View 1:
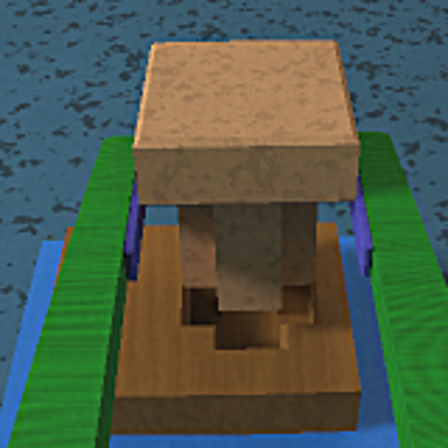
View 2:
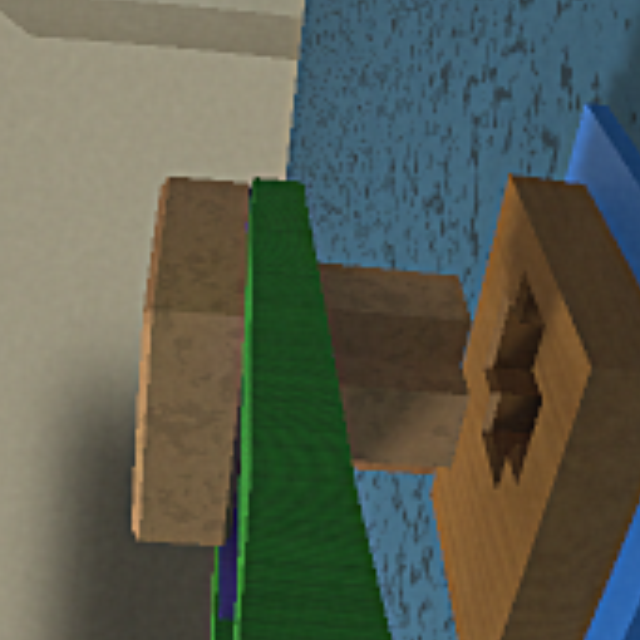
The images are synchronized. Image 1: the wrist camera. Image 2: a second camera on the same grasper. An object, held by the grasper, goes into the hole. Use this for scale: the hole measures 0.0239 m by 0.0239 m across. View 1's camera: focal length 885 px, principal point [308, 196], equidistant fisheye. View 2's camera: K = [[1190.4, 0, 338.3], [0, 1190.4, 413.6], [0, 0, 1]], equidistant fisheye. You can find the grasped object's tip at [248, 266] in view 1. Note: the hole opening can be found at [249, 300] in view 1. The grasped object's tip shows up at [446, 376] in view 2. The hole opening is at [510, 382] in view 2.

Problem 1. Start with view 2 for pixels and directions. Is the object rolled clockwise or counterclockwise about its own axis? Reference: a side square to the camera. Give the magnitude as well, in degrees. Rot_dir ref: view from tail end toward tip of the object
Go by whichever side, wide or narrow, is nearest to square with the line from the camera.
34 degrees clockwise

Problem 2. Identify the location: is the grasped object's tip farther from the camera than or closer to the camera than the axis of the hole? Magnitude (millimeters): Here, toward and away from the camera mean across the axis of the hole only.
0.1 mm farther

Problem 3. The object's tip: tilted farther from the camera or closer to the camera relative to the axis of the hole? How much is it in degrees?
0 degrees

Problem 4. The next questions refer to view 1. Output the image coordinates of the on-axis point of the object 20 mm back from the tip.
[246, 177]

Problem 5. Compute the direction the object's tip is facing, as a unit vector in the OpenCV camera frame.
[-0.03, 0.80, 0.59]

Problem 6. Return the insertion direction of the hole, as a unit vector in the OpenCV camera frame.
[-0.03, 0.81, 0.59]

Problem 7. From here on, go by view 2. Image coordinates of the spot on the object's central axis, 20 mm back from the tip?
[290, 363]

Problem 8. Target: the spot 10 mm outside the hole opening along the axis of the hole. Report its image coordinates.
[435, 375]

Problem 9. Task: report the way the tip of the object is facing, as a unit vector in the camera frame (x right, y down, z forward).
[0.99, 0.08, 0.14]

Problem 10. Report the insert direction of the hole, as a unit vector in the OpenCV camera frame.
[0.99, 0.08, 0.14]

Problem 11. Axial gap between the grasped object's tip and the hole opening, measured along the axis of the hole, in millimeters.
8.5 mm

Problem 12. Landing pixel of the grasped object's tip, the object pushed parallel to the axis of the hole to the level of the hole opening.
[510, 382]

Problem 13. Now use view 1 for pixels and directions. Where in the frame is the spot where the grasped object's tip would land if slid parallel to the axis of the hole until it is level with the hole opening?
[249, 299]
